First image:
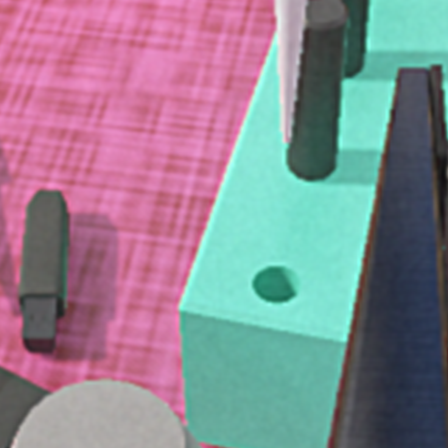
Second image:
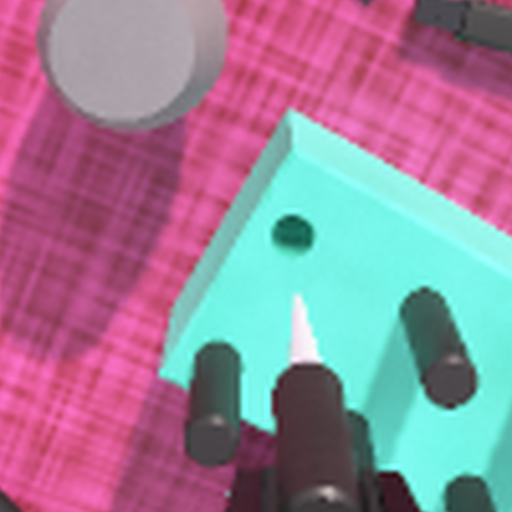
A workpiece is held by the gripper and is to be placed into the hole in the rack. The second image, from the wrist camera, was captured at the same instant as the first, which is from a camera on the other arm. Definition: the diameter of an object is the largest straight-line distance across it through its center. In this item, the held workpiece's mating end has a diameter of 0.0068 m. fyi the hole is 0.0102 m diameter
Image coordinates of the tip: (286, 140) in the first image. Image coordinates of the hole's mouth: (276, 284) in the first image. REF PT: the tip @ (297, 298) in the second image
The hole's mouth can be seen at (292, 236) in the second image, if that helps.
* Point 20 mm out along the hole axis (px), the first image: (278, 219)
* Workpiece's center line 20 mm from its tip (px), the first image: (289, 58)
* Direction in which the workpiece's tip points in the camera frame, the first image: [-0.07, 0.72, 0.70]
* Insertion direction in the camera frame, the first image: [-0.07, 0.71, 0.70]
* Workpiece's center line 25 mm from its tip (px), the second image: (302, 343)
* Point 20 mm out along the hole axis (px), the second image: (295, 262)
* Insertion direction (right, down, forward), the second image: [0.01, -0.49, 0.87]
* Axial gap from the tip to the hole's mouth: 41.3 mm
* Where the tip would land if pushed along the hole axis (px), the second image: (292, 240)
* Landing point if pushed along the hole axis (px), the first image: (281, 283)
